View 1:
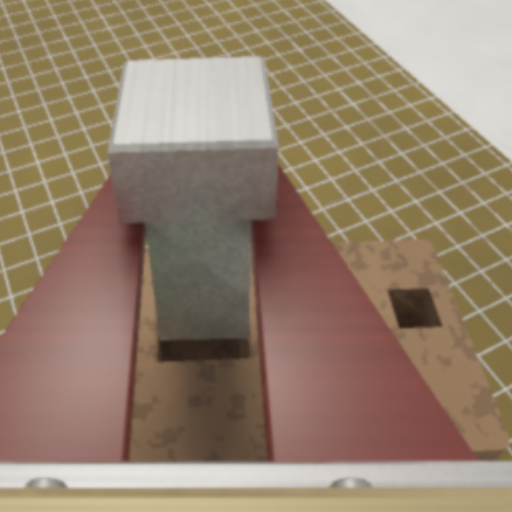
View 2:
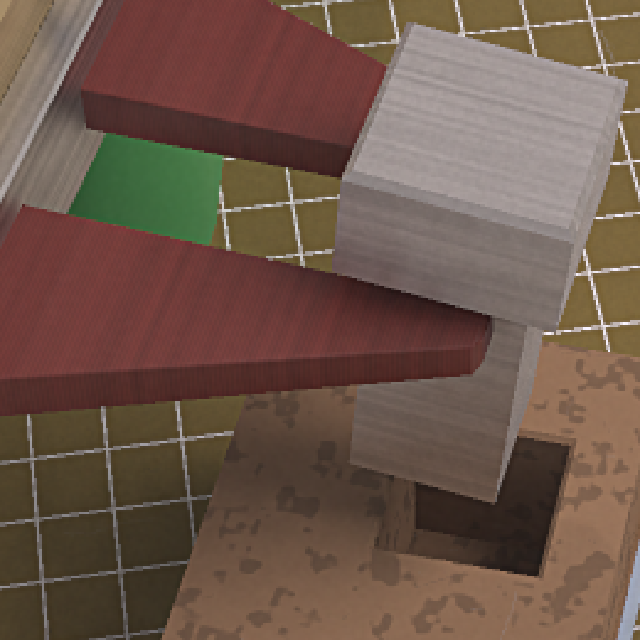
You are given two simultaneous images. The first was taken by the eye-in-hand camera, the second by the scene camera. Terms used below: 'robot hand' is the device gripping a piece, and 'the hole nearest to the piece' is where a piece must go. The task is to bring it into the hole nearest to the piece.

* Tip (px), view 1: (203, 301)
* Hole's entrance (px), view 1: (201, 316)
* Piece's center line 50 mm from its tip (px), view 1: (195, 132)
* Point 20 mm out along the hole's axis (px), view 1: (202, 270)
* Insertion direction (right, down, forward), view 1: [0.00, 0.75, 0.67]
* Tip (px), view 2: (441, 426)
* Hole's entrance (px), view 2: (473, 492)
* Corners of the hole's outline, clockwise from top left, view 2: (412, 414), (570, 442), (537, 574), (373, 544)
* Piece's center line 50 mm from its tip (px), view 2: (481, 170)
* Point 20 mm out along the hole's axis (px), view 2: (474, 402)
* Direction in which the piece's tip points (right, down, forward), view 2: [-0.14, 0.64, 0.75]
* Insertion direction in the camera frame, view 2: [-0.04, 0.64, 0.77]
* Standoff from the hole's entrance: 13.8 mm
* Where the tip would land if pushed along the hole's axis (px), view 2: (442, 488)
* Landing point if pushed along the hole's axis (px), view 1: (203, 332)
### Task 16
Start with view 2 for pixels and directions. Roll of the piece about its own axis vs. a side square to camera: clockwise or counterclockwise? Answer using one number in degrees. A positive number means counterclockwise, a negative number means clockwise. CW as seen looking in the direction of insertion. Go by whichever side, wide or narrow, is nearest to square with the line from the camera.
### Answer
-9
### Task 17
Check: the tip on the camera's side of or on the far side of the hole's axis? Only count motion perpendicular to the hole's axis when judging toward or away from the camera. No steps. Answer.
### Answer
Far side
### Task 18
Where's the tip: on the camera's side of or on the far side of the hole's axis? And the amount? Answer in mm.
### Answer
Far side, 0.8 mm
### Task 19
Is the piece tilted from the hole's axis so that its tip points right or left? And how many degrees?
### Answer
Left, 6°
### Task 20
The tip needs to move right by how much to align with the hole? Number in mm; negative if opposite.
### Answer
4.3
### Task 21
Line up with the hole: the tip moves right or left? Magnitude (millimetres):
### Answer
Right, 4.3 mm
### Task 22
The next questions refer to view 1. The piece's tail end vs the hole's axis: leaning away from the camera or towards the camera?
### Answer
Away
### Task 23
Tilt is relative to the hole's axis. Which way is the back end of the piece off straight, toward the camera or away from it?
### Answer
Away from the camera, by 5°.
